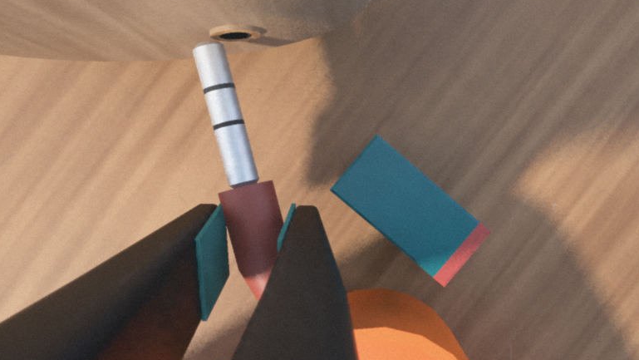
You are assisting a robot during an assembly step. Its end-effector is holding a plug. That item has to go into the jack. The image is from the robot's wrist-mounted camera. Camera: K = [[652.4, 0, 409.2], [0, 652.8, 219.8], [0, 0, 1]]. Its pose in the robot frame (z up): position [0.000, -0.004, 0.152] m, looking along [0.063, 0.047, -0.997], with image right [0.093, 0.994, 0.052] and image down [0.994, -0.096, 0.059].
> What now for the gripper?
Swing the plug's rear end 8° left, pivoting on its leading end. Move the plug 5.9 mm right and 1.6 mm farther from the camera. Then slide it straight in.
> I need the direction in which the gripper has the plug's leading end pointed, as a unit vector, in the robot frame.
[-0.99, -0.15, 0.01]
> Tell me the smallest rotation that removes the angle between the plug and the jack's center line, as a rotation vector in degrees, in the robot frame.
[0, 0, -9]
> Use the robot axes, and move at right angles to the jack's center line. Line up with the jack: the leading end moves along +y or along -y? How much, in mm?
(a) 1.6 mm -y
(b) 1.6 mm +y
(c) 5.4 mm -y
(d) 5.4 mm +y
d
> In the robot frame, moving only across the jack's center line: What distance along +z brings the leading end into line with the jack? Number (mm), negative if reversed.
-2.8
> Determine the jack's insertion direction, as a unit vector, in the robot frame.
[-1.00, 0.00, 0.00]
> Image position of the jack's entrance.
(235, 35)
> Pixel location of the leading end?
(207, 43)
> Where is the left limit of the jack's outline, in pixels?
(219, 36)
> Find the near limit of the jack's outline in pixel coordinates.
(235, 31)
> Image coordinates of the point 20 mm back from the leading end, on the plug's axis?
(232, 139)
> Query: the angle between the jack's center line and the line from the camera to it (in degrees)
77
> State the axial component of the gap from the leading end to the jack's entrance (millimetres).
1.8
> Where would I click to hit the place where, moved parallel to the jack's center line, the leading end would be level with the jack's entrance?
(206, 34)
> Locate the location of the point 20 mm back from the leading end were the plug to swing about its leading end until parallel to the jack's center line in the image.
(218, 142)
